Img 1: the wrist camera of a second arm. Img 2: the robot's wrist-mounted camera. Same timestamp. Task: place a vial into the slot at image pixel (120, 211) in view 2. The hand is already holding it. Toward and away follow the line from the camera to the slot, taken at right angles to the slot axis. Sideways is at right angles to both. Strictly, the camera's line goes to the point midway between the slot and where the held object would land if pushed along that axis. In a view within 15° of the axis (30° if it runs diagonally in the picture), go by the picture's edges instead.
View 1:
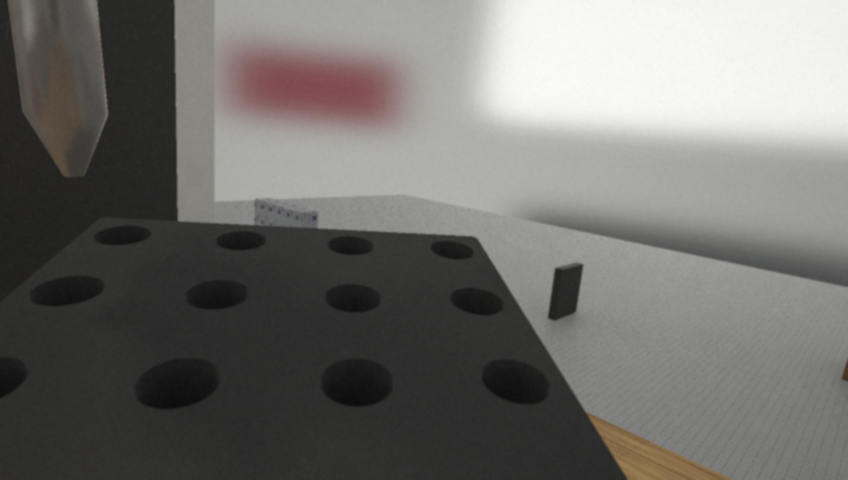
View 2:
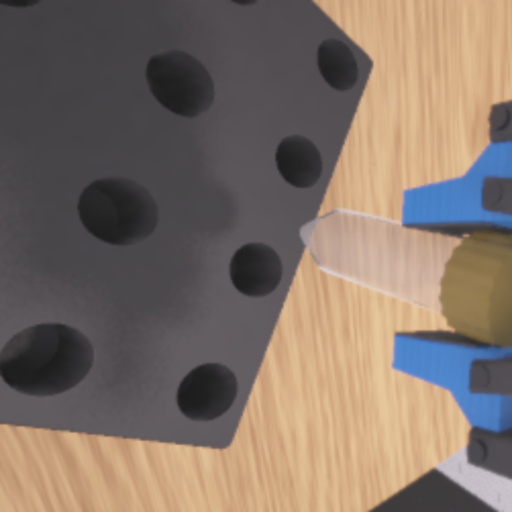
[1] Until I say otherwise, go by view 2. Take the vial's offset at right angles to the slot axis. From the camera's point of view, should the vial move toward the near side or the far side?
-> Toward the near side.
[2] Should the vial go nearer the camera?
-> Yes
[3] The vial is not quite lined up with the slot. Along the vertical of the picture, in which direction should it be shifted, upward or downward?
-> Upward
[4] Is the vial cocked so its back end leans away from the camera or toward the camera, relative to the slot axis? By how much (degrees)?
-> toward, 3 deg
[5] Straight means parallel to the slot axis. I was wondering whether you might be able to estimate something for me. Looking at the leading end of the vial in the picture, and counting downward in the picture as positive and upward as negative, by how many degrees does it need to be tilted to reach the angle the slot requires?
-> +10°
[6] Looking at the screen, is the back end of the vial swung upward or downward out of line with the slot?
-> downward
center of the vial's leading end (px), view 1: [74, 175]
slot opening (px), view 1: [217, 294]
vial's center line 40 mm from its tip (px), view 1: [57, 30]
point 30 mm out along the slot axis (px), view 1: [214, 215]
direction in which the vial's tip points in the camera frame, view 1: [-0.04, 0.97, 0.23]
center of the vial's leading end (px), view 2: [306, 232]
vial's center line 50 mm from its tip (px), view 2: [412, 263]
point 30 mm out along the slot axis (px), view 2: [158, 207]
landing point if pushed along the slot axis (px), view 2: [238, 233]
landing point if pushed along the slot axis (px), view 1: [94, 305]
